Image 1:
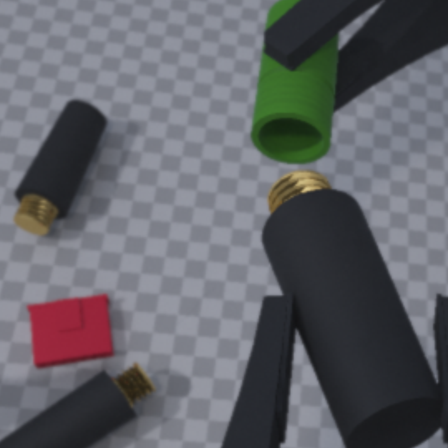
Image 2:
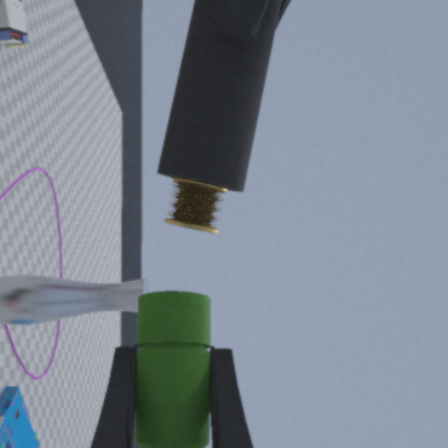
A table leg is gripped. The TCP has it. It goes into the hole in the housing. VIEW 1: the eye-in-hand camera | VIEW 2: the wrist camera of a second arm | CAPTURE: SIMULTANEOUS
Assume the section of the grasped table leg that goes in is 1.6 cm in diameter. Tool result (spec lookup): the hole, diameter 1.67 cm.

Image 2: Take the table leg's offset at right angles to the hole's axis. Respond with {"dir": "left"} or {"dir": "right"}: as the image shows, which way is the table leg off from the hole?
{"dir": "right"}
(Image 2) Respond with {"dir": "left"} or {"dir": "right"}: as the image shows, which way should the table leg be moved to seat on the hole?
{"dir": "left"}
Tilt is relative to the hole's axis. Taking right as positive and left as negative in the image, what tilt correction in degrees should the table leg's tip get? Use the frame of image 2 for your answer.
11°
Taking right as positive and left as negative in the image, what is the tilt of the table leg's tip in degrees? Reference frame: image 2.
-11°
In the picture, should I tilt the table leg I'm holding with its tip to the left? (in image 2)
No
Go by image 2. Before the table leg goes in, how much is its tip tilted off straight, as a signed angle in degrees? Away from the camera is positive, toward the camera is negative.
+22°
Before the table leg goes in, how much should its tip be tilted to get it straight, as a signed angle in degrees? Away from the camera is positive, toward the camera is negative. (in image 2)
-22°
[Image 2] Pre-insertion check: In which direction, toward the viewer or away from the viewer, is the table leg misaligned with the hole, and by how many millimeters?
Toward the viewer, 4 mm
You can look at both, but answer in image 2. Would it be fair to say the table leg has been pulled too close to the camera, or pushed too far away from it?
pulled
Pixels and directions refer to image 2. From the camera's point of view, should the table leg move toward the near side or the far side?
Toward the far side.
